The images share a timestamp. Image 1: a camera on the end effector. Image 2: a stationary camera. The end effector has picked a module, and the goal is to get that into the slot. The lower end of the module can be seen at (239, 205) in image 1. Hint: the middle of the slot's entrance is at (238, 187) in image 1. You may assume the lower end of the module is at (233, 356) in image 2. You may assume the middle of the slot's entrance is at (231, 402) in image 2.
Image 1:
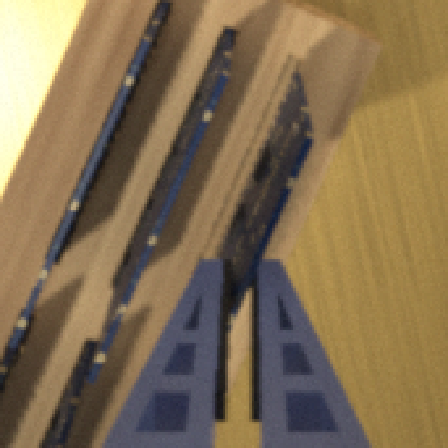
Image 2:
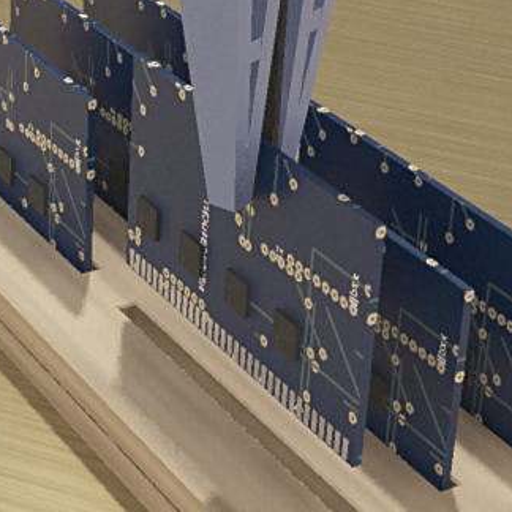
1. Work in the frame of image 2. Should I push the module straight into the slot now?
Yes. It's lined up and straight, so guide it straight in.

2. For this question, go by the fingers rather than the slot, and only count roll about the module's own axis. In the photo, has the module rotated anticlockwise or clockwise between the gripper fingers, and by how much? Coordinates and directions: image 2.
It has rotated 24° clockwise between the fingers.

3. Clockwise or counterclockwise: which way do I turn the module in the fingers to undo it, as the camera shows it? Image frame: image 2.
counterclockwise
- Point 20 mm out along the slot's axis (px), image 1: (237, 228)
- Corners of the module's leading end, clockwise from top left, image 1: (292, 76), (298, 78), (186, 334), (179, 331)
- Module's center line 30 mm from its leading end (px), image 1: (237, 277)
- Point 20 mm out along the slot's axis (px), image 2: (238, 294)
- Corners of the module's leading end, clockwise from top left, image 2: (129, 267), (137, 265), (355, 461), (347, 464)
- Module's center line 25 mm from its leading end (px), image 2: (242, 217)
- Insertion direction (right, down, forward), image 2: [-0.05, 0.91, 0.41]
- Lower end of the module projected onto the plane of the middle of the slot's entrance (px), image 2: (230, 402)
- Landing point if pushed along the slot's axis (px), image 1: (239, 188)

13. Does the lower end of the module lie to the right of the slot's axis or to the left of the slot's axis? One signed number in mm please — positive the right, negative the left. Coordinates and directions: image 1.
+0.2
